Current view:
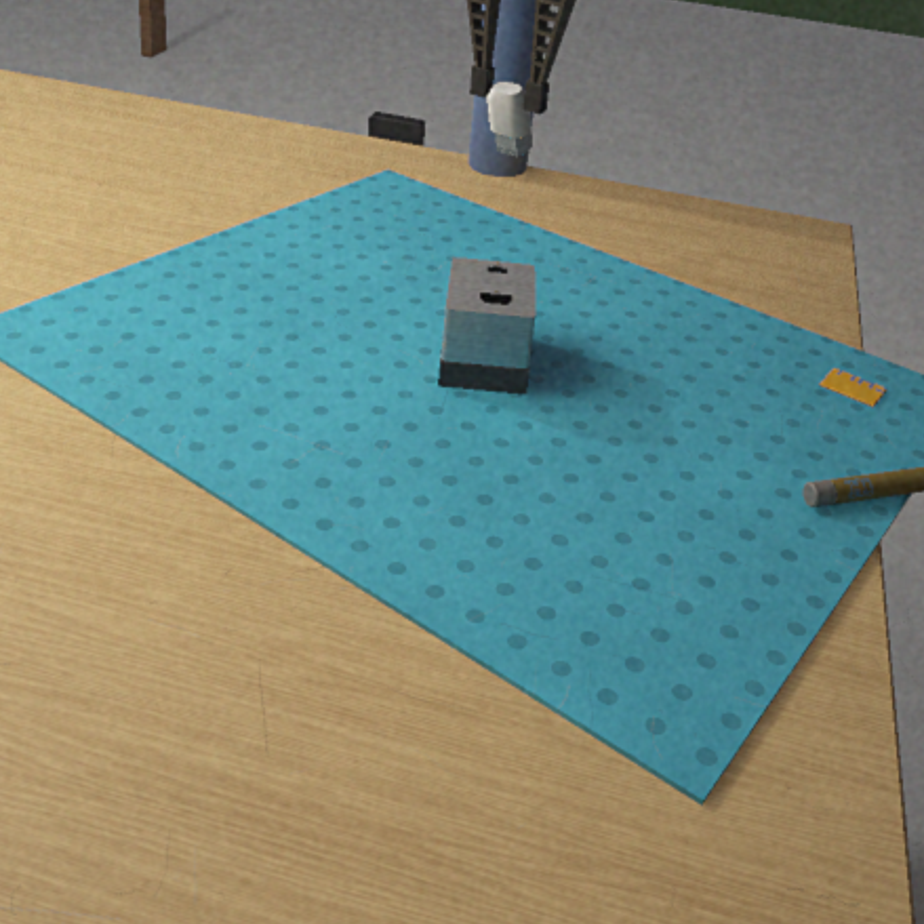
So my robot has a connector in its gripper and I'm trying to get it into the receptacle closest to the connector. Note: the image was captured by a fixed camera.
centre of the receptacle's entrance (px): (496, 298)
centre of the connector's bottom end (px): (513, 148)
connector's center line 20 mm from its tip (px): (509, 116)
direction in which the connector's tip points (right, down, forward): [0.09, 0.76, 0.64]
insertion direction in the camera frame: [-0.10, 0.89, 0.45]
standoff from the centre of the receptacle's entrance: 91.3 mm
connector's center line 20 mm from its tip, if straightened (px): (516, 112)
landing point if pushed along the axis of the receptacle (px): (496, 299)
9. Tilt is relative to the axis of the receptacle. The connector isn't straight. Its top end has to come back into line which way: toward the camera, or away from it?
away
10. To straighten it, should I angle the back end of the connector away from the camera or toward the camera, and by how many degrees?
Away from the camera, 14 degrees
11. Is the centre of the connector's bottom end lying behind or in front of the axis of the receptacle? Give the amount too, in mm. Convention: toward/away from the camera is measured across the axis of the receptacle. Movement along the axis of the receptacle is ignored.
Hard to tell from this view: probably between 6.0 mm in front and 5.0 mm behind. A closer look or another angle would help.
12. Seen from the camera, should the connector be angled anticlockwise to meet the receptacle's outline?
Yes
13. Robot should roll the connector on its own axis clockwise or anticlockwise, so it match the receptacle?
anticlockwise
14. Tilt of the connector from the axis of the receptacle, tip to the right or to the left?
right
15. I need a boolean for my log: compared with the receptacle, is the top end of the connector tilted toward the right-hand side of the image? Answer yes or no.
no
